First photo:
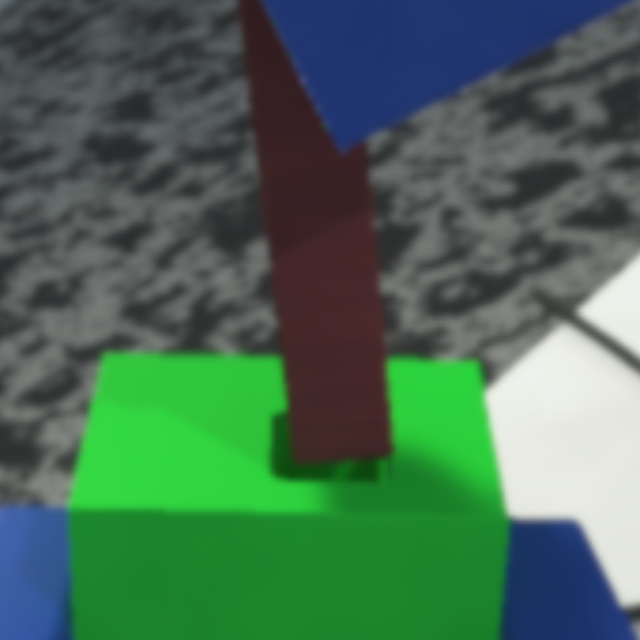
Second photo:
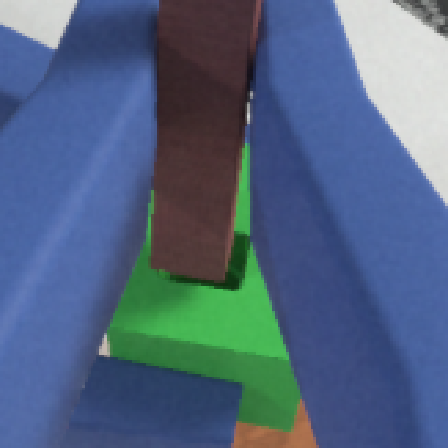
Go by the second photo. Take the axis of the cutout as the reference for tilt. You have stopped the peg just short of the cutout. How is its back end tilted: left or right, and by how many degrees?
Right, 1.7°
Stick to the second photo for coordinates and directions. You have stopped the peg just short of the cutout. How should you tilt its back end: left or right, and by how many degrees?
Left, 1.7°
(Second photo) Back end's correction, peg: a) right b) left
b
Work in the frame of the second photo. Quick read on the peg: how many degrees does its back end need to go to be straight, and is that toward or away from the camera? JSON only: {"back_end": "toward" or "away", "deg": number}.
{"back_end": "toward", "deg": 7.2}
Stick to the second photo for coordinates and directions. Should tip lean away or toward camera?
away
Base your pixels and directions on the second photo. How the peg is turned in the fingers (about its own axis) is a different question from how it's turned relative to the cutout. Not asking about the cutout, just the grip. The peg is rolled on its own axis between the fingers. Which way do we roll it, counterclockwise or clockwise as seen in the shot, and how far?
Counterclockwise, 9.1°
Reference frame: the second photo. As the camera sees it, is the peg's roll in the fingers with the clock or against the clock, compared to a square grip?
with the clock
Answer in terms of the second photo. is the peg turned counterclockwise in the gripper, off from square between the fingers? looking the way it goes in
no
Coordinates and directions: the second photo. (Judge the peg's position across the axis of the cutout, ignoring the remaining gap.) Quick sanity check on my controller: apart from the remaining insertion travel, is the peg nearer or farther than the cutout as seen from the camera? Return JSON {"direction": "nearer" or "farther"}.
{"direction": "nearer"}
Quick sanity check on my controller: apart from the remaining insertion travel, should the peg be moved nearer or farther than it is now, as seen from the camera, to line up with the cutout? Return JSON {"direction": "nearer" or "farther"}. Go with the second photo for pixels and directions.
{"direction": "farther"}
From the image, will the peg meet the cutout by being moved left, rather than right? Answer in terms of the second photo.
No
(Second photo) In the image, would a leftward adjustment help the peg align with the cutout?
No
